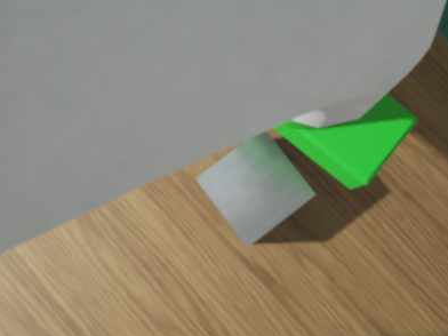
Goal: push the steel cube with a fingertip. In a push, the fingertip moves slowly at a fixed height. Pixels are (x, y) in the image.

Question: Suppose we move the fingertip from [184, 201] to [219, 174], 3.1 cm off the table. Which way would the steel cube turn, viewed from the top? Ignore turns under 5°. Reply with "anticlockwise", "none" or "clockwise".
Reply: clockwise
